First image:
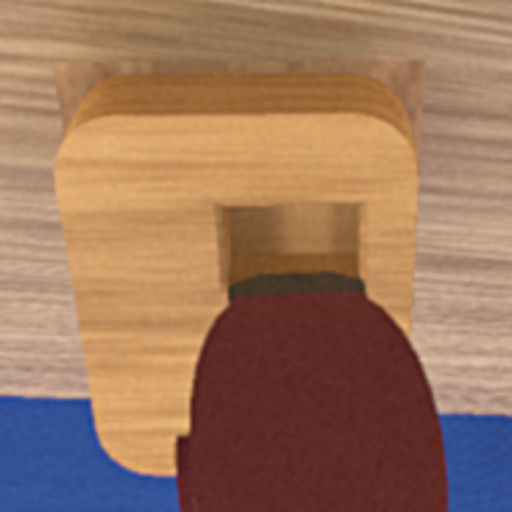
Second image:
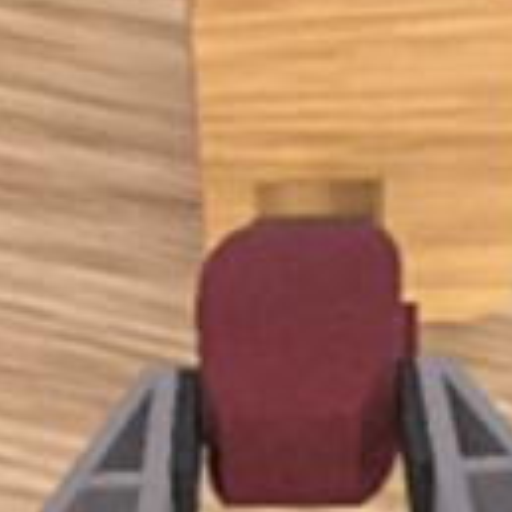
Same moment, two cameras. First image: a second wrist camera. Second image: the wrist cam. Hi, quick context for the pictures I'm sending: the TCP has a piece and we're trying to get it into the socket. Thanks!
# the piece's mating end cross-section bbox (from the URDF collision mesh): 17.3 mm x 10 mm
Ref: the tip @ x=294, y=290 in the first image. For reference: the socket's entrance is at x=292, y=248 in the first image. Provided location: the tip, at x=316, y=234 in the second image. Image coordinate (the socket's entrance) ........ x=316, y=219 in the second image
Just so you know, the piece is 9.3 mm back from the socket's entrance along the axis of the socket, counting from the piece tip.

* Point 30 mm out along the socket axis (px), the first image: x=288, y=362
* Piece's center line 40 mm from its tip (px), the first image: x=314, y=487
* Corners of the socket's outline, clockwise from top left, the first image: x=220, y=208, x=361, y=207, x=360, y=286, x=226, y=287
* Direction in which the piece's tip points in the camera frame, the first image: [-0.08, -0.68, 0.73]
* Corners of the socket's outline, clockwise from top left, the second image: x=252, y=185, x=378, y=180, x=379, y=252, x=256, y=257
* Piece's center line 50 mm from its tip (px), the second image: x=299, y=383
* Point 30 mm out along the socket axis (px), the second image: x=323, y=306
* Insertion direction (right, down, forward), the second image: [-0.02, -0.49, 0.87]
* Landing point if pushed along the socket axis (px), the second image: x=314, y=209
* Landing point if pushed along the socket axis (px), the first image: x=295, y=259
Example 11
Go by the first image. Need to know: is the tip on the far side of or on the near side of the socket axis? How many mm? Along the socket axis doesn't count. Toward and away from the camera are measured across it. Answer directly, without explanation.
Far side, 1.6 mm
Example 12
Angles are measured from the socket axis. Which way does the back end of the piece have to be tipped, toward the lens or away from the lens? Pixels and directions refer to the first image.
Toward the lens
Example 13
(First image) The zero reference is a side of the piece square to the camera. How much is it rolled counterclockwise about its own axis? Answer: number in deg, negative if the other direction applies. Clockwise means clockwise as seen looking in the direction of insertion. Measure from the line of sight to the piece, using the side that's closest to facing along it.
-4
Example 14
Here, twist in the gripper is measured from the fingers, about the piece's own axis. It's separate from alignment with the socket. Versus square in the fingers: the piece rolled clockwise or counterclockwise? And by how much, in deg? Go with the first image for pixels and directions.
0°
